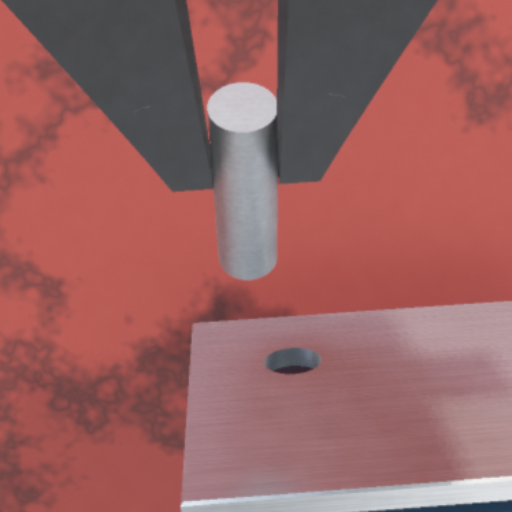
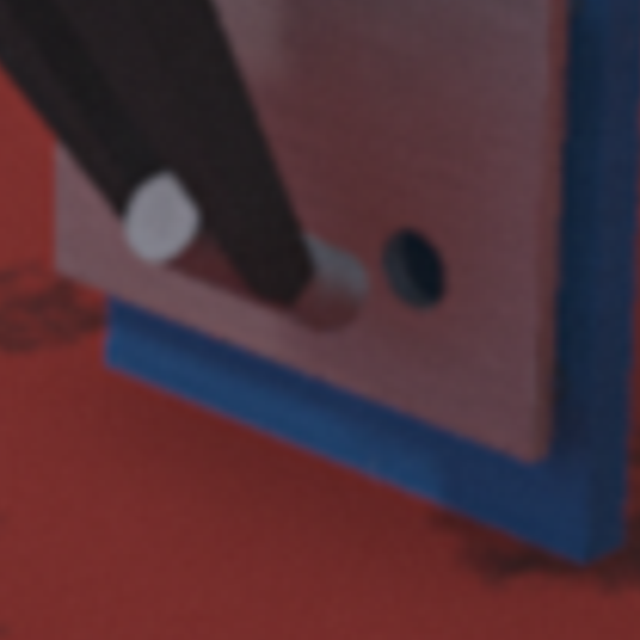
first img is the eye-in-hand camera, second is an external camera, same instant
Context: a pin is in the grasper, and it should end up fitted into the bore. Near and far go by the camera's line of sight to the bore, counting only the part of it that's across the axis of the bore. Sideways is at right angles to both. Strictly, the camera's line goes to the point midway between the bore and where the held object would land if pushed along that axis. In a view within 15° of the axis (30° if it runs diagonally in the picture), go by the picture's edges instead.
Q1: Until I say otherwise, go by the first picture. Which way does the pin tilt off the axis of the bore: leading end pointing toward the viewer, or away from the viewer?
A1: Away

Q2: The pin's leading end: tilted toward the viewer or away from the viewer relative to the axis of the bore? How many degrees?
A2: 31 deg away

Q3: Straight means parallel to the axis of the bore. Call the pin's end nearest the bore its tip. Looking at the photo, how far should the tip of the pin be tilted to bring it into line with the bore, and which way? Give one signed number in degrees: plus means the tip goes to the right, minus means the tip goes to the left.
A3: 2°

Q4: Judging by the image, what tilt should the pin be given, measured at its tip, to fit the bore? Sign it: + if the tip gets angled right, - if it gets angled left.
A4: 2°

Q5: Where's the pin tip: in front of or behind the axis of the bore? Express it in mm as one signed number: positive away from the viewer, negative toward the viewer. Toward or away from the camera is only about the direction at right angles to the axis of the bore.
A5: -6.0

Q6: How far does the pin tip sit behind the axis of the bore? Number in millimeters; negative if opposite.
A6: -6.0
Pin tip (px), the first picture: (248, 256)
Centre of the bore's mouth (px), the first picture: (292, 360)
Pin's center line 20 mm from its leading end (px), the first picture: (245, 171)
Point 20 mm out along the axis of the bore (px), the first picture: (287, 253)
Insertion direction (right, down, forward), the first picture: [0.05, 0.93, 0.37]
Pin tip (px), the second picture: (332, 292)
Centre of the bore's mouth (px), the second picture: (414, 269)
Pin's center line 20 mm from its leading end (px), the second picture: (230, 248)
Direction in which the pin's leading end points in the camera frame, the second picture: [0.63, 0.34, 0.69]
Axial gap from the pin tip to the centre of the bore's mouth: 22.3 mm
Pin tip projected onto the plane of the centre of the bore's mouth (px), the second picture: (459, 238)
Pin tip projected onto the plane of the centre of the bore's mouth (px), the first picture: (256, 379)
